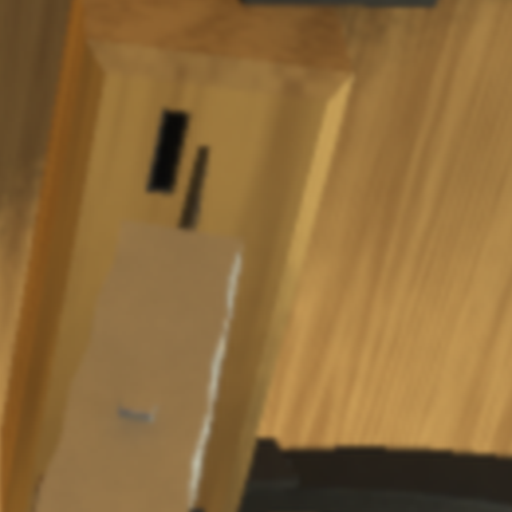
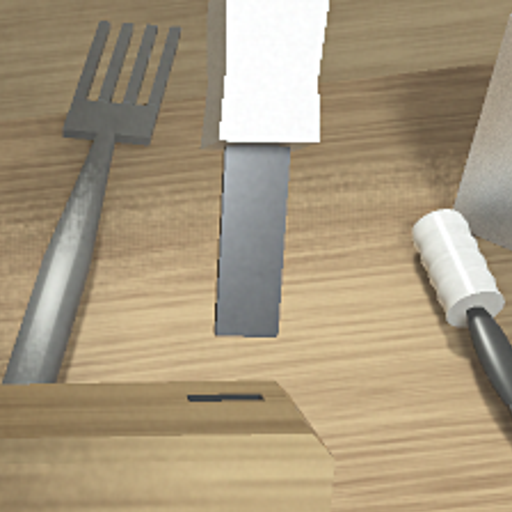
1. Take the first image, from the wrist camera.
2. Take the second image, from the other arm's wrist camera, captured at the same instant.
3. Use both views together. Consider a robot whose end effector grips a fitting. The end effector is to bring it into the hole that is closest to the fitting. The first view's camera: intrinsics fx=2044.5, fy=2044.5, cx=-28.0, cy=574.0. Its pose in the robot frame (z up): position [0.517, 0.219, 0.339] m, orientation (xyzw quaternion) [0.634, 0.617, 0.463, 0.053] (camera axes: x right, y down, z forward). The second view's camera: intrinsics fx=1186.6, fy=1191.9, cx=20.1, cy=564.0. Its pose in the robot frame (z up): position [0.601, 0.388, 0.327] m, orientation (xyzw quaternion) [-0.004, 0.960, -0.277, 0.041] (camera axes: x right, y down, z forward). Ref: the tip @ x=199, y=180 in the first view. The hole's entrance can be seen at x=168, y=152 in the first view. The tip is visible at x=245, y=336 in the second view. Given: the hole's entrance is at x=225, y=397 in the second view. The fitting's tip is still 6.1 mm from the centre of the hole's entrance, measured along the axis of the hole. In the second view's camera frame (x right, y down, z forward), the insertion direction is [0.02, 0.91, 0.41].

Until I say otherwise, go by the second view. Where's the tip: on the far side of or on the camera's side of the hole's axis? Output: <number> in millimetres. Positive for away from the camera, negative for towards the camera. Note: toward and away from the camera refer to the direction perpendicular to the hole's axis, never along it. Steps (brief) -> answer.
The second view: tip at x=245, y=336, hole at x=225, y=397
The first view: tip at x=199, y=180, hole at x=168, y=152
Let g be the gap along the axis, d the offset away from the second view's camera, and s the offset to the right in the second view
s ≈ 1.5 mm
In the second view it looks 5.5 mm out along the axis: 0.96 g + 0.28 d = 5.5
In the first view it looks 2.0 mm across the axis (right is positive): -0.89 d + 0.45 s = 2.0
Solving: g = 6.2 mm, d = -1.5 mm
Answer: -1.5

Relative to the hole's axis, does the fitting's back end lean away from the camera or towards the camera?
Away

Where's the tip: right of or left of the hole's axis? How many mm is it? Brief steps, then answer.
Tip at x=245, y=336, hole at x=225, y=397
Gap along the axis ≈ 6.1 mm
Pushed straight in, it lands at x=241, y=402
Its miss has a component of 16.9 px right
Scale that way ≈ 10.95 px/mm
Offset = 16.9 / 10.95 = 1.5 mm
Answer: Right, 1.5 mm

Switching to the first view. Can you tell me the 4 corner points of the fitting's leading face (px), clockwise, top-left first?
x=198, y=143, x=210, y=145, x=199, y=216, x=187, y=214

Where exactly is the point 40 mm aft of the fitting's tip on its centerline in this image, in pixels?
x=124, y=483

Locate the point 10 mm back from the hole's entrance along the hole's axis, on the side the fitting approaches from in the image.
x=176, y=220

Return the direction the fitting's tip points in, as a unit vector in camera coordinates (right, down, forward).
[0.19, -0.58, 0.79]

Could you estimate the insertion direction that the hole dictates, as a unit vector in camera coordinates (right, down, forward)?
[0.02, -0.64, 0.77]

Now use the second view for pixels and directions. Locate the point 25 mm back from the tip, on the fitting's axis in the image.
x=263, y=35

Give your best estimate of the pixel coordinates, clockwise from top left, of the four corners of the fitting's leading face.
x=213, y=336, x=275, y=336, x=278, y=337, x=215, y=336

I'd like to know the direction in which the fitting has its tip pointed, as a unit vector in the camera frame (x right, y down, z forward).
[-0.02, 0.97, 0.24]

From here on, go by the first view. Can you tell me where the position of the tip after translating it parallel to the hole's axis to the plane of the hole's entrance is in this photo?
x=193, y=140
